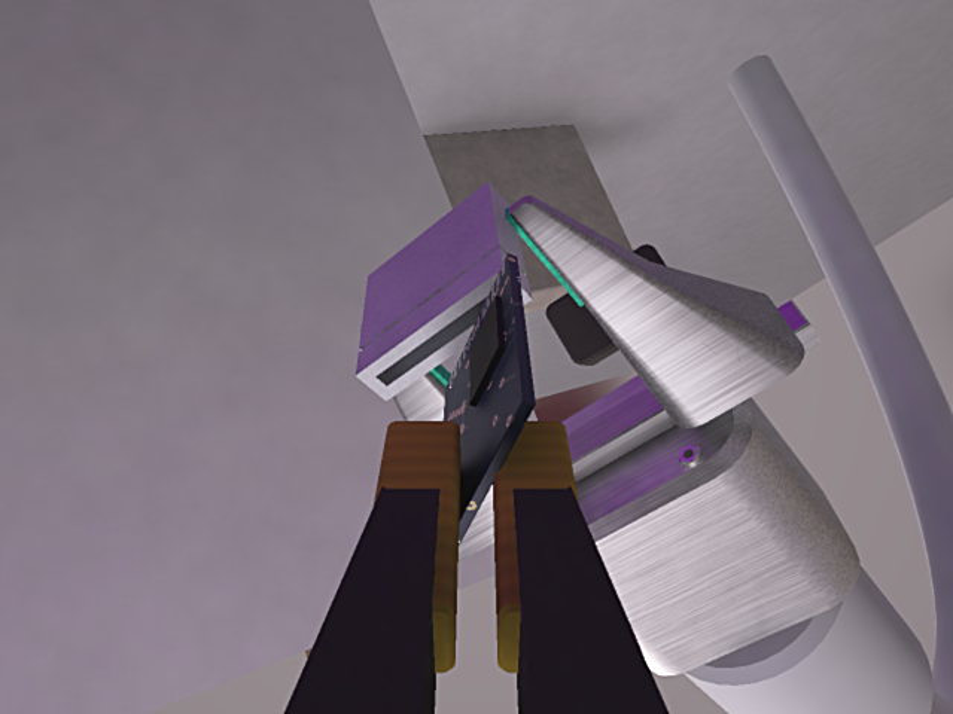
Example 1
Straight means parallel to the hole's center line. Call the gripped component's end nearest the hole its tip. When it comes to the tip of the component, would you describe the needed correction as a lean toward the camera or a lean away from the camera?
Toward

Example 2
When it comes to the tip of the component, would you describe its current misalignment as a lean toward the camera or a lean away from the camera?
Away

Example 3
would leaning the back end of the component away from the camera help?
yes

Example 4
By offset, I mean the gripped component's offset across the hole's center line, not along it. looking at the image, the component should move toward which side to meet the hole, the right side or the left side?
the left side

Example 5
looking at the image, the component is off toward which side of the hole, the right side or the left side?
the right side

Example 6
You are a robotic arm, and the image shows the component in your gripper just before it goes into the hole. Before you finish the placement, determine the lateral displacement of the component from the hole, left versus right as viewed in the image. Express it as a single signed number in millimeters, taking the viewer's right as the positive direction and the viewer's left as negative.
+6.5 mm

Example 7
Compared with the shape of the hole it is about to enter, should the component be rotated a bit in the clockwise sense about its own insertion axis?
Yes

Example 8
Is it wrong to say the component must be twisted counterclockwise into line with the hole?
Yes

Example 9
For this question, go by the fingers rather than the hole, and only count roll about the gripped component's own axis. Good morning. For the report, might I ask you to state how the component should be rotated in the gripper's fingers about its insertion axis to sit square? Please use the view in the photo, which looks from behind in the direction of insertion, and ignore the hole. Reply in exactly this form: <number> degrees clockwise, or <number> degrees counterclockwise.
22 degrees counterclockwise

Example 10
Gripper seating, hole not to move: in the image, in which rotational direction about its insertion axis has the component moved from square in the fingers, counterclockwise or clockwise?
Clockwise

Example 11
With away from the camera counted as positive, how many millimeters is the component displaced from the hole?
-4.6 mm

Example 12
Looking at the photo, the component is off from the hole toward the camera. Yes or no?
Yes

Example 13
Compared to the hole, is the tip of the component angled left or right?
Right.

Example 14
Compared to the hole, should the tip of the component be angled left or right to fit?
Left.
